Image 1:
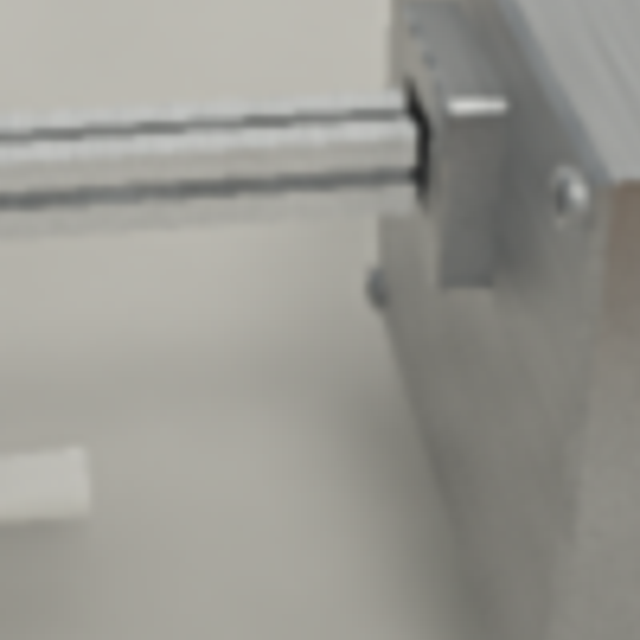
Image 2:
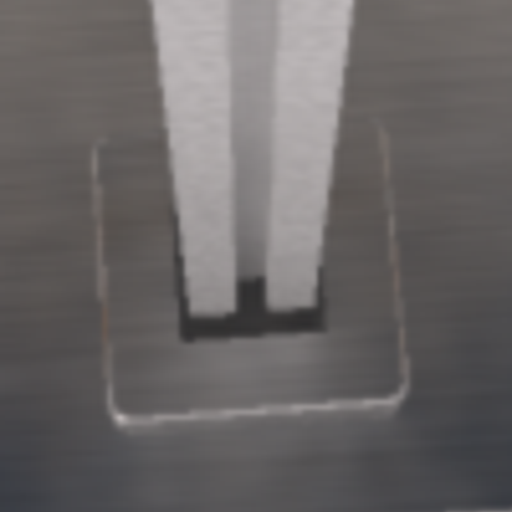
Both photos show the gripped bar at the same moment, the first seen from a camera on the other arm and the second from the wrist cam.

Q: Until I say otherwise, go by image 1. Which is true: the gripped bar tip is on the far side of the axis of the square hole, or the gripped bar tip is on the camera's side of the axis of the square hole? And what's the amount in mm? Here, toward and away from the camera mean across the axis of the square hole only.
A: Far side, 0.5 mm
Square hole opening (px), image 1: [416, 143]
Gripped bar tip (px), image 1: [405, 150]
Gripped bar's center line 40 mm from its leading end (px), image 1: [50, 173]
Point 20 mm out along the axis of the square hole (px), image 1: [241, 154]
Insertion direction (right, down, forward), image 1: [0.99, -0.05, 0.14]
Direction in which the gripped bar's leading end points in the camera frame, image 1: [0.99, -0.04, 0.14]
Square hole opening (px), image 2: [248, 266]
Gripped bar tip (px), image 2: [247, 251]
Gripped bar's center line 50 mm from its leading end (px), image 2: [246, 41]
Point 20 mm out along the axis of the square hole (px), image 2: [247, 200]
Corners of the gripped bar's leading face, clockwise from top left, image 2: [182, 197], [303, 188], [313, 307], [190, 316]
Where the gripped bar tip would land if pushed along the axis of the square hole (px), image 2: [247, 255]
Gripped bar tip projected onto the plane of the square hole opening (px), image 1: [416, 150]
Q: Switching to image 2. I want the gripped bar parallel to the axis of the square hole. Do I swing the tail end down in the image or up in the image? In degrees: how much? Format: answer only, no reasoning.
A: 0.0 degrees
